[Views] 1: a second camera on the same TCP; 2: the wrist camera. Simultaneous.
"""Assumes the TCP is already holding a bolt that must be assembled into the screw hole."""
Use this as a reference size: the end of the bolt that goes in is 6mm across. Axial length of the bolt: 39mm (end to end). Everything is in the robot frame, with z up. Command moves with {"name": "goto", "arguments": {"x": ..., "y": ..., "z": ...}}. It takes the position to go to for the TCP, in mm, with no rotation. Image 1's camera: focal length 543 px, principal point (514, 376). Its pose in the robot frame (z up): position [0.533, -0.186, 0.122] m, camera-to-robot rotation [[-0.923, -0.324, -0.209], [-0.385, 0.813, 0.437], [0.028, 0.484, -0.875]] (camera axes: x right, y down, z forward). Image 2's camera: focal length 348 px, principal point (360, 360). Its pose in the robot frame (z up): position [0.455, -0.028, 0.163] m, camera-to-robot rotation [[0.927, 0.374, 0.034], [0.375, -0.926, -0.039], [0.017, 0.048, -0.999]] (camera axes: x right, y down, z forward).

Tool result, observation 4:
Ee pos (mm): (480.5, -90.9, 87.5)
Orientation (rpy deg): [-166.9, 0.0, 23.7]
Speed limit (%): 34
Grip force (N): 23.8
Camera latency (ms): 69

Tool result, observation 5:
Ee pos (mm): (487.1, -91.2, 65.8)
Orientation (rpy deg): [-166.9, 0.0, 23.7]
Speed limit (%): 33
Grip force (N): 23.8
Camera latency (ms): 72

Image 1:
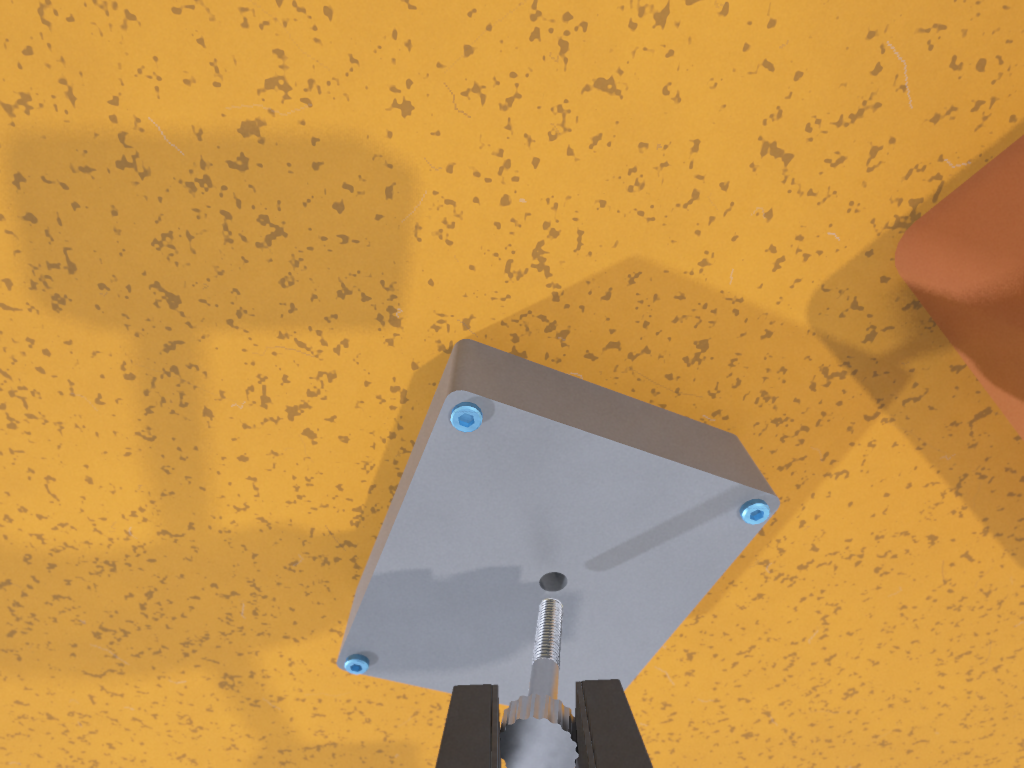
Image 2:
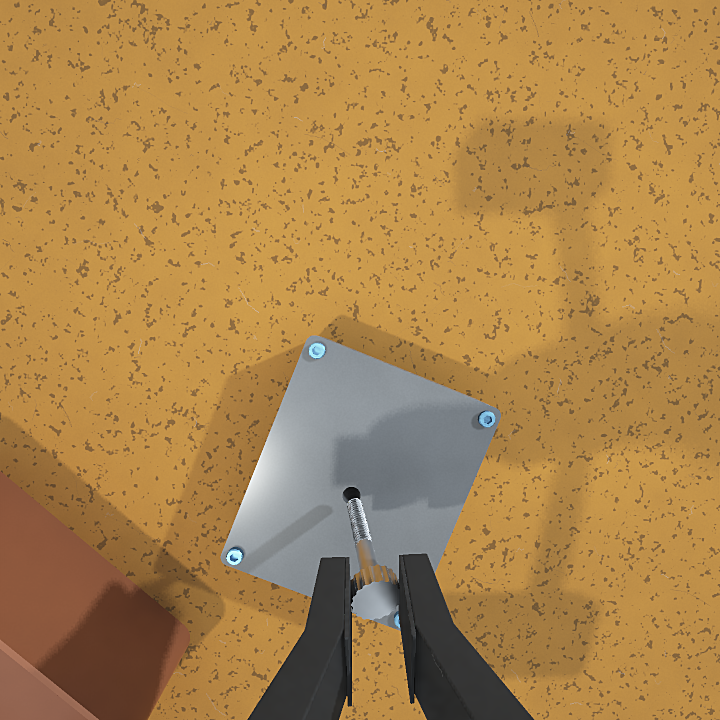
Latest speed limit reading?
33%
